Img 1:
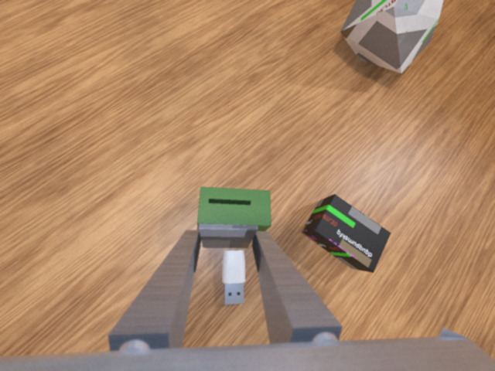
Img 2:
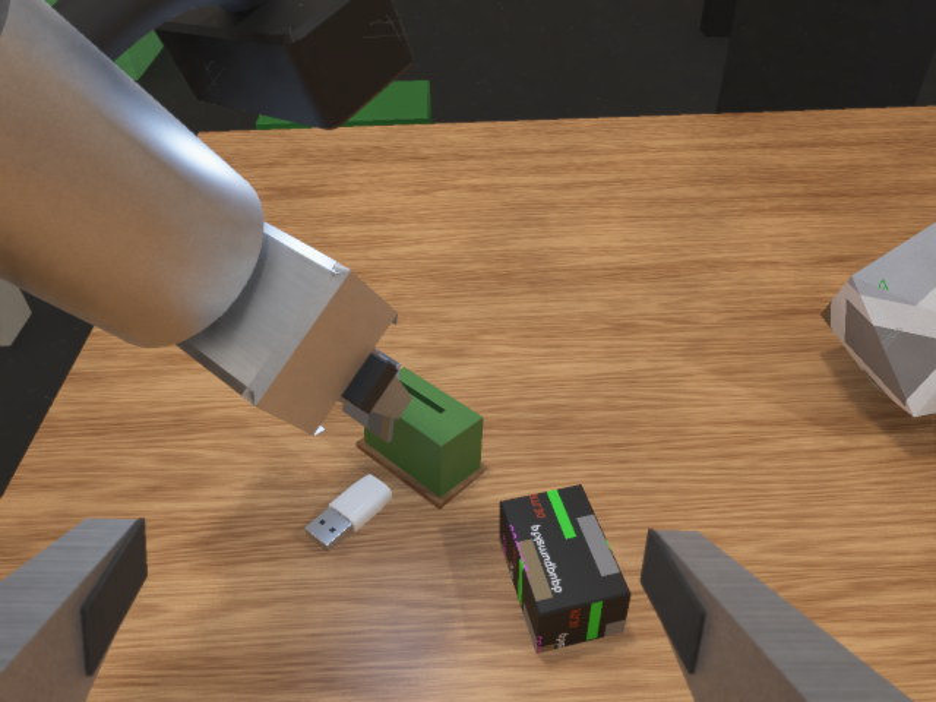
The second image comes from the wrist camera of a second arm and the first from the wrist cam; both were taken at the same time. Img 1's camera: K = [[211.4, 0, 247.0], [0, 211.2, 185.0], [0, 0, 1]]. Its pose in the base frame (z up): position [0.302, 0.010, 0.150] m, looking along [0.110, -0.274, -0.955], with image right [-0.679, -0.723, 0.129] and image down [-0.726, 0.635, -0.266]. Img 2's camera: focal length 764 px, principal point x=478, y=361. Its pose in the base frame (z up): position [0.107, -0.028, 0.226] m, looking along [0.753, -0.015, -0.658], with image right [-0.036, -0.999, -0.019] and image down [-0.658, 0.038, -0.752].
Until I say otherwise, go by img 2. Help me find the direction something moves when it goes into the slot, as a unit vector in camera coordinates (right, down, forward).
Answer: [-0.05, 0.80, 0.60]
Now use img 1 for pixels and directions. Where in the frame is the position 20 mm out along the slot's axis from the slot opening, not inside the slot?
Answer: x=232, y=190
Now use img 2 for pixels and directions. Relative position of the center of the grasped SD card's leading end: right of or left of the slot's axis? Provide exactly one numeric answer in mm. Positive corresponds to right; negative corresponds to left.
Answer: -20
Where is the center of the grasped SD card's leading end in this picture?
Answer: x=366, y=426
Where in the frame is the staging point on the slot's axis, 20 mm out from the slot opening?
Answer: x=419, y=354
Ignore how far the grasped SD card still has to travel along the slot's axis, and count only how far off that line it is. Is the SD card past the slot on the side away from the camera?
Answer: No
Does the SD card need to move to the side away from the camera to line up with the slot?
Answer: Yes
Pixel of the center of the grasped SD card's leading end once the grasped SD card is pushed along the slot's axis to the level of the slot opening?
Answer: x=366, y=426
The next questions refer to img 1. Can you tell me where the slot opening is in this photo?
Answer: x=229, y=201
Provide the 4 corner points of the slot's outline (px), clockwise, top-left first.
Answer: x=208, y=198, x=250, y=200, x=250, y=205, x=208, y=203
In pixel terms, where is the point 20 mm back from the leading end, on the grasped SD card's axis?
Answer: x=227, y=235
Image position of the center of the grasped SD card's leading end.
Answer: x=225, y=246
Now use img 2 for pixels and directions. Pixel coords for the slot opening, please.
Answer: x=419, y=396
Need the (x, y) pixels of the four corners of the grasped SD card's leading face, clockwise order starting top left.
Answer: x=342, y=411, x=346, y=409, x=391, y=441, x=387, y=443
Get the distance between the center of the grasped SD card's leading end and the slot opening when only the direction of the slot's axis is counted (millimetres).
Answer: 0 mm
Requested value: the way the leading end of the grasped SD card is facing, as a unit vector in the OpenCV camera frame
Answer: [-0.15, 0.85, 0.50]
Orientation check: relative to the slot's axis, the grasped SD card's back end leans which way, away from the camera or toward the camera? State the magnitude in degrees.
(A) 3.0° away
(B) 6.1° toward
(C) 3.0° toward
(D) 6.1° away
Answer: D
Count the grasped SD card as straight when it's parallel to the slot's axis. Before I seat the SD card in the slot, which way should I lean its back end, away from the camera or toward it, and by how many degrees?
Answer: Toward the camera, by 6.1 degrees.
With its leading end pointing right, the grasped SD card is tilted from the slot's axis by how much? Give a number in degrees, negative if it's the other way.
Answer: -6.7
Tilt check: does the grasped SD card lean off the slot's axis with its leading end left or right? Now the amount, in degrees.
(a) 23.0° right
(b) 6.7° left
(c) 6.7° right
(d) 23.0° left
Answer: b
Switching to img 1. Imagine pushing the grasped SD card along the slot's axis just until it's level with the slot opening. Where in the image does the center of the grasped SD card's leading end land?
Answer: x=225, y=246
